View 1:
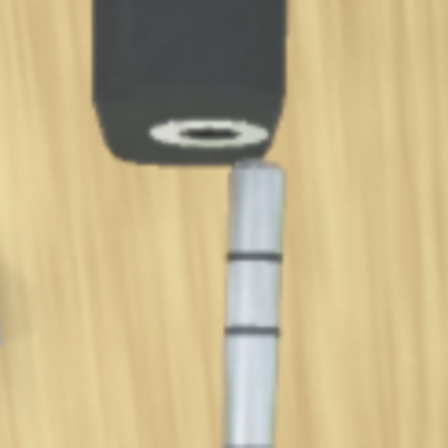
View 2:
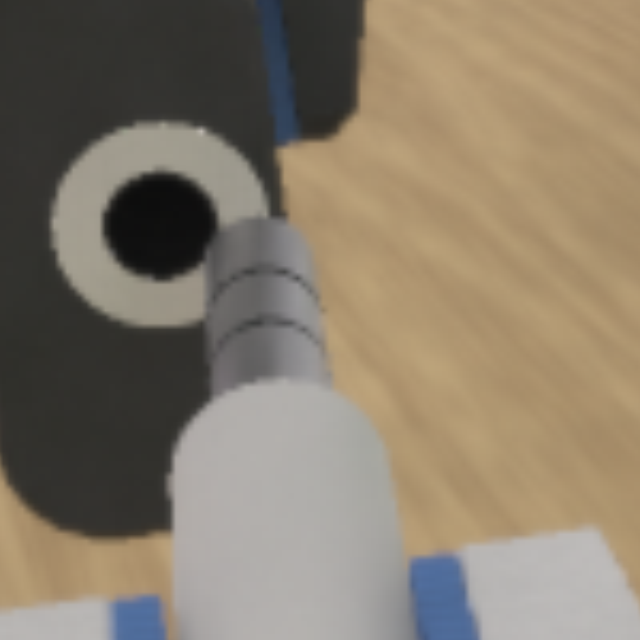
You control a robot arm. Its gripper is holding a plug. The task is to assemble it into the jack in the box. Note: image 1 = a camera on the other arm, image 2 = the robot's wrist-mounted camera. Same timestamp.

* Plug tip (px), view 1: [257, 163]
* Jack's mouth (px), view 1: [209, 133]
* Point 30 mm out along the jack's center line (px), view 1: [205, 431]
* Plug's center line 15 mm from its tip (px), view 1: [252, 313]
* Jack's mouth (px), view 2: [160, 226]
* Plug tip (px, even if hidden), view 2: [258, 262]
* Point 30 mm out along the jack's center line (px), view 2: [173, 433]
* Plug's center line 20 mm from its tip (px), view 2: [272, 399]
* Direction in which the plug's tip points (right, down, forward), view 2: [-0.02, -0.38, 0.92]
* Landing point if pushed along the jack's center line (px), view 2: [256, 248]
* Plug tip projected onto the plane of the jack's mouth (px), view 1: [258, 138]
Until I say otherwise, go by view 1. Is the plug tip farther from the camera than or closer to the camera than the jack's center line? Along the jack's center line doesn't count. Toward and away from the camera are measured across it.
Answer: Farther
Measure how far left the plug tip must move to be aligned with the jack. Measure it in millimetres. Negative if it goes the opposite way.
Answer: 5.2
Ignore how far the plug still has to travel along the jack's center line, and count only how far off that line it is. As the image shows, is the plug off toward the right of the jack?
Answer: Yes
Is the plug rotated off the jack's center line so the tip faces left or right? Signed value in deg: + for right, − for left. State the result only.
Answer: 1
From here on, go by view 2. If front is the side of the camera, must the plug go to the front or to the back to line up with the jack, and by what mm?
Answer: To the front, 1.9 mm.
